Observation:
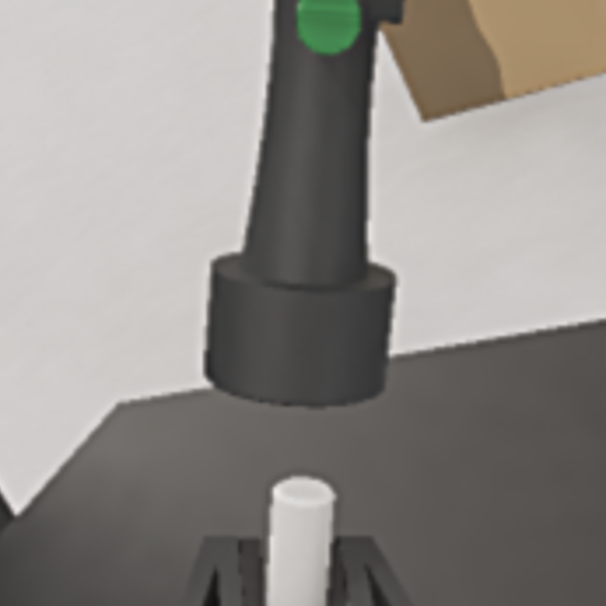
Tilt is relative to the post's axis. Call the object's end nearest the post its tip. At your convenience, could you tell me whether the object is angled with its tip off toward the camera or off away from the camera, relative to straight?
Toward
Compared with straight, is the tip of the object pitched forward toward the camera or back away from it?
The tip is pitched forward toward the camera.
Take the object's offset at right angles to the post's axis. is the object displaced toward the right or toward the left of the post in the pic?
toward the left
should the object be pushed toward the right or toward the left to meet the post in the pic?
toward the right
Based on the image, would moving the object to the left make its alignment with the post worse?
Yes
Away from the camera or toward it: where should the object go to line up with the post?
Toward it
